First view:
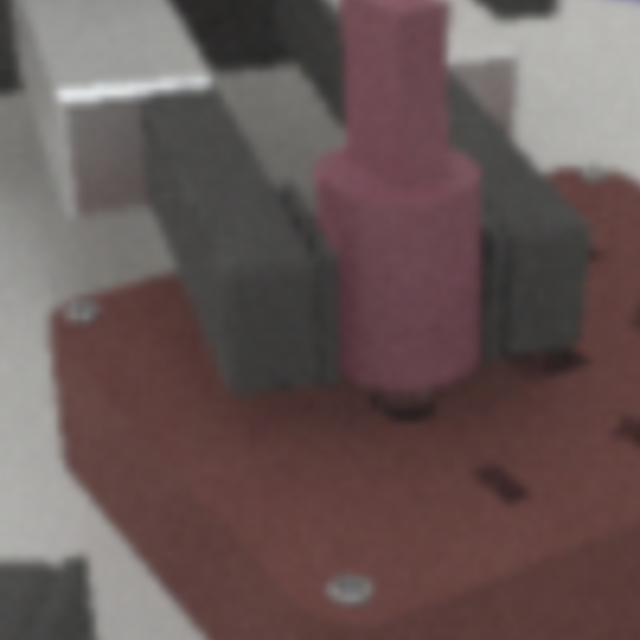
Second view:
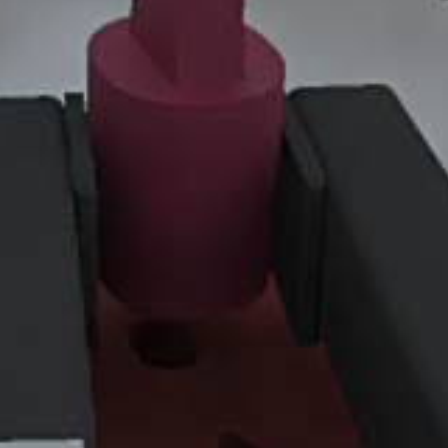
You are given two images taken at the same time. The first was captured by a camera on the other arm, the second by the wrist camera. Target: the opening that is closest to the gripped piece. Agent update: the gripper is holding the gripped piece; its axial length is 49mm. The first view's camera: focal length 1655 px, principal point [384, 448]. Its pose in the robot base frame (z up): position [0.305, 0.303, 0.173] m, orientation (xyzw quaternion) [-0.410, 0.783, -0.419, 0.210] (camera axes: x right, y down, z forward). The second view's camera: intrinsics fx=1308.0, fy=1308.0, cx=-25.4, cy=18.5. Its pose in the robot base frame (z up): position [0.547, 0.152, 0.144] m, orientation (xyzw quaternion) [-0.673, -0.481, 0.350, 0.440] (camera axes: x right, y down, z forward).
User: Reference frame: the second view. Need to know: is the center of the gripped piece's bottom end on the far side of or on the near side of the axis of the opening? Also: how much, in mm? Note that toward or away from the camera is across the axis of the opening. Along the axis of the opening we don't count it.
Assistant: Far side, 2.2 mm

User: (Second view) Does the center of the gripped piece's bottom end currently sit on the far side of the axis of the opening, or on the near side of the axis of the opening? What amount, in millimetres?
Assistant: Far side, 2.2 mm

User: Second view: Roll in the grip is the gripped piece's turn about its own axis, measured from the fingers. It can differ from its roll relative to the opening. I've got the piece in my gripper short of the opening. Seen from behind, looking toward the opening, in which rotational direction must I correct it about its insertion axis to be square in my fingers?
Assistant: Clockwise

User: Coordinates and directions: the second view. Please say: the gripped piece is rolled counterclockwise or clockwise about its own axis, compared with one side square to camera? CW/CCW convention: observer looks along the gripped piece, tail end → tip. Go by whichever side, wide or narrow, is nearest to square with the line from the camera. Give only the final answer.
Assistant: Counterclockwise

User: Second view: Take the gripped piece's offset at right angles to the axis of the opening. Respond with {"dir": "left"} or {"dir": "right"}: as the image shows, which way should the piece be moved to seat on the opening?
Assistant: {"dir": "left"}

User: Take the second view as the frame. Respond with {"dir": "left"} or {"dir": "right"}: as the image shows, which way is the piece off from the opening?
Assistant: {"dir": "right"}

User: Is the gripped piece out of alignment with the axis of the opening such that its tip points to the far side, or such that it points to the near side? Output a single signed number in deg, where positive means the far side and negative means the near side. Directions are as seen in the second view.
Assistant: 3

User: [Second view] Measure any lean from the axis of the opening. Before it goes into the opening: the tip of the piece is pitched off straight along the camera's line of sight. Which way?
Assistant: Away from the lens
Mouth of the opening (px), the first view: [404, 401]
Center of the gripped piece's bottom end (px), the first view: [400, 393]
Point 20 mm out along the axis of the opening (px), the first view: [408, 258]
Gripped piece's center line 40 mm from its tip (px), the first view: [395, 75]
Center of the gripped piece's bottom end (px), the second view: [174, 306]
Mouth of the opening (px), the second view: [164, 340]
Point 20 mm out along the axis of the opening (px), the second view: [165, 166]
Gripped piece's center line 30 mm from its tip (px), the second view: [185, 45]
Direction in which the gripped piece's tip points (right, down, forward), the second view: [0.03, 0.90, 0.42]
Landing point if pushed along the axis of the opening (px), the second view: [174, 328]
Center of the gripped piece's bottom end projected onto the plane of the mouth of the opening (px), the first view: [400, 412]
